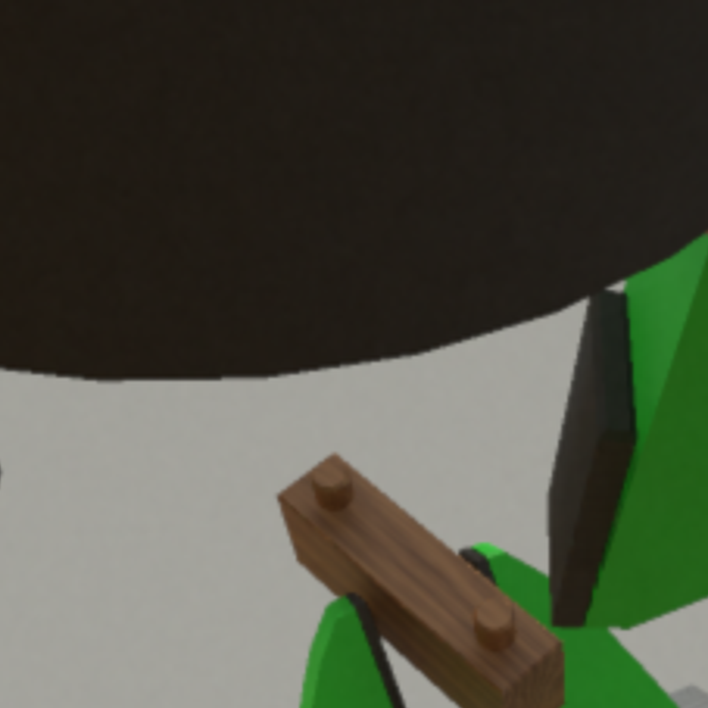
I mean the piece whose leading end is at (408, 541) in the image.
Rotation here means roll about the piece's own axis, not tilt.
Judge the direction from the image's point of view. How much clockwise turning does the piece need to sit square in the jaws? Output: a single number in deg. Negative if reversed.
+20
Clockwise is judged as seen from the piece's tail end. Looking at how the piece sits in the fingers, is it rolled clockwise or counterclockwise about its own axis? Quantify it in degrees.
20° clockwise
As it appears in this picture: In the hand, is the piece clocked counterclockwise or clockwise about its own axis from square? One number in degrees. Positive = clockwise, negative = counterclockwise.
-20
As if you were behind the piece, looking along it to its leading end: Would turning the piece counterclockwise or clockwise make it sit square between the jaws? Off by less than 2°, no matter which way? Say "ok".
counterclockwise
